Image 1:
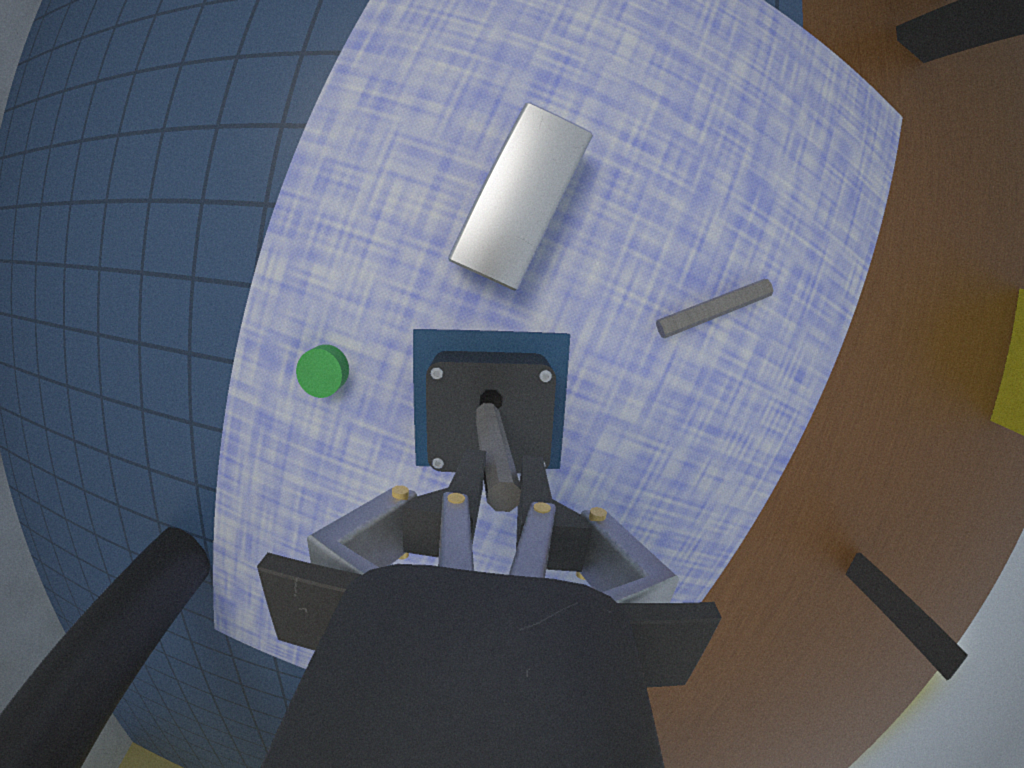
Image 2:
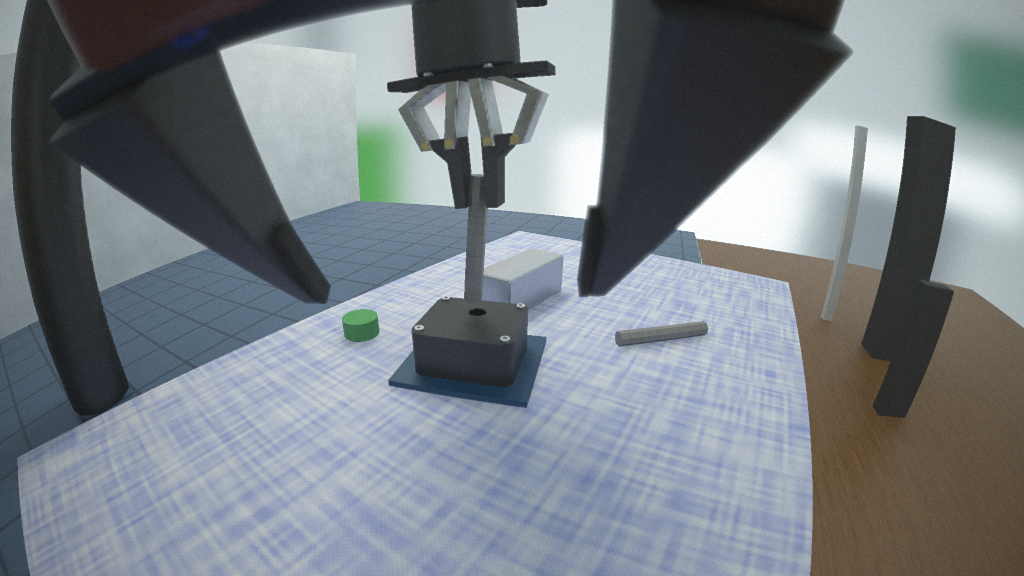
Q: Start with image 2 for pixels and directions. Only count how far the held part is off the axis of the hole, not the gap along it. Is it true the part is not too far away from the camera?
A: Yes
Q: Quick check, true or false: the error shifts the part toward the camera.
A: True
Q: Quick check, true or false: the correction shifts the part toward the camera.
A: False
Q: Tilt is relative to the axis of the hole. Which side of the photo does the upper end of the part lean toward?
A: The right.
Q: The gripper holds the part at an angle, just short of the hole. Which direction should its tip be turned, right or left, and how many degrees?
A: Right, 4 degrees
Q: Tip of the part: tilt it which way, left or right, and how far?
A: 4° to the right
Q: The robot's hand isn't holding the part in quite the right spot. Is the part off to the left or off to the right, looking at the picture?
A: It's off to the left.
